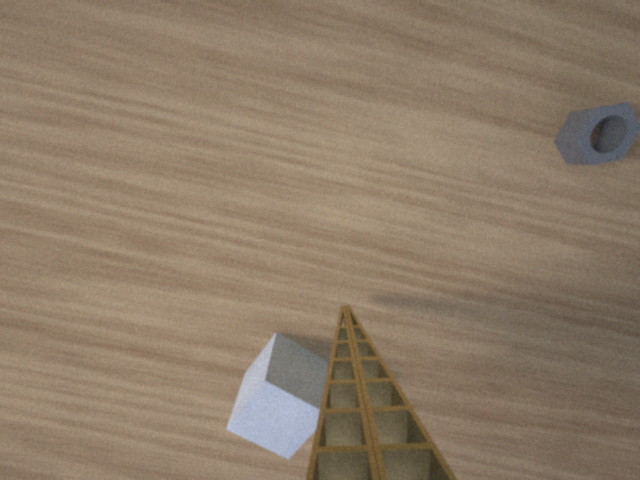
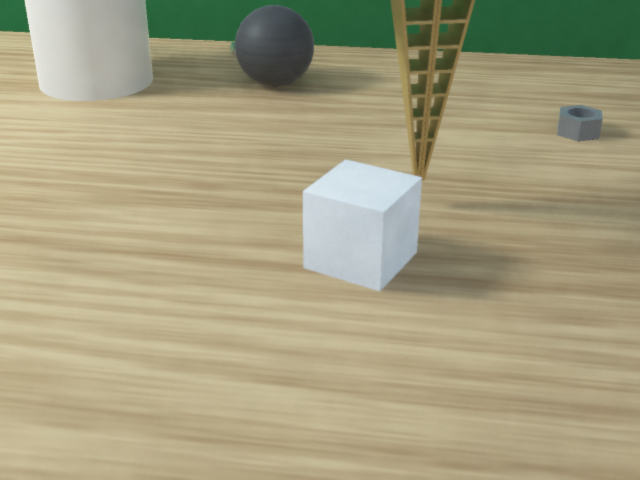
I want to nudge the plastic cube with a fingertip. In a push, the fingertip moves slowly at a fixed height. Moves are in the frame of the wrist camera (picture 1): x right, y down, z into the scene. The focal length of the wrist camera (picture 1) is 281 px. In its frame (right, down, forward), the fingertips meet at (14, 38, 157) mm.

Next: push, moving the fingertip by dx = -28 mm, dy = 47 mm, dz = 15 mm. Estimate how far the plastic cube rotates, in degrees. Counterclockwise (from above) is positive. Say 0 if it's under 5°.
-11

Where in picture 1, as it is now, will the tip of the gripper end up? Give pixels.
(298, 380)
